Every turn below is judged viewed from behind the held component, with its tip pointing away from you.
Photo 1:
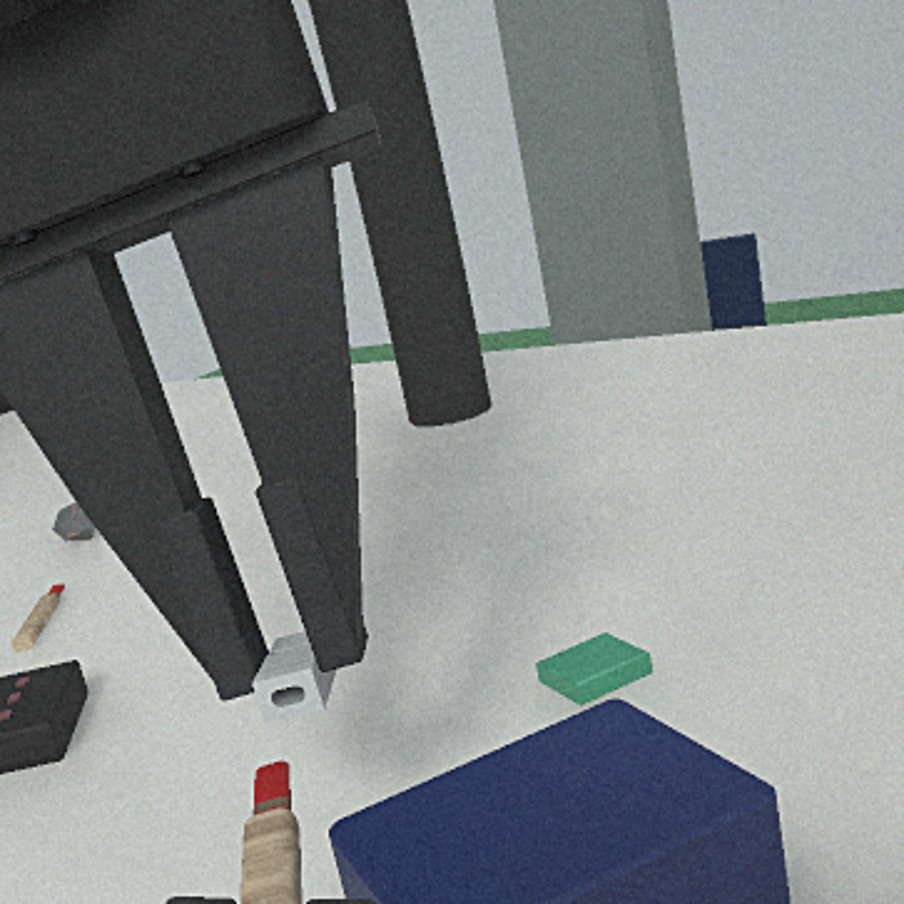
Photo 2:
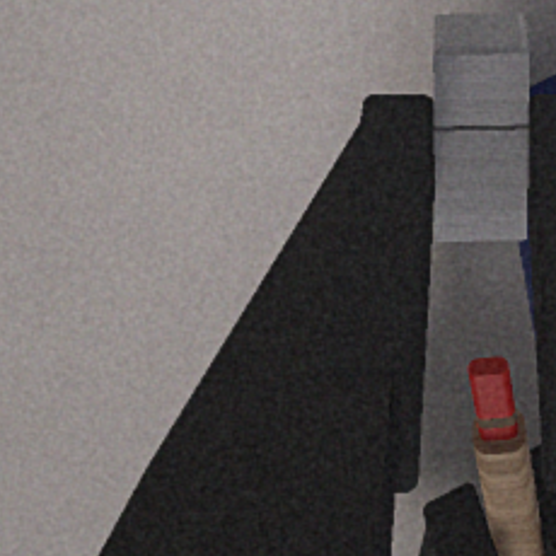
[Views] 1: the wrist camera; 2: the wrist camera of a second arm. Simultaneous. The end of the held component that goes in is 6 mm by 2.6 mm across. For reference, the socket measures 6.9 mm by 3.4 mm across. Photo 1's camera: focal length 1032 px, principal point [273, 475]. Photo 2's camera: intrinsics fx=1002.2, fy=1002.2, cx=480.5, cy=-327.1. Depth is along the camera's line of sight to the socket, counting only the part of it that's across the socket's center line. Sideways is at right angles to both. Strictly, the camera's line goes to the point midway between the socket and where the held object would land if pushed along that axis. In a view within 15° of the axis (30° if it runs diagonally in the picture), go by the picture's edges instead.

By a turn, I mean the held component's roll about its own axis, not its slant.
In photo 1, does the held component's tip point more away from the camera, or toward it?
Away
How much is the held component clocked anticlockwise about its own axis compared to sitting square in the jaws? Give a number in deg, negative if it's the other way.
20
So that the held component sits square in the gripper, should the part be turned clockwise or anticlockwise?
Clockwise
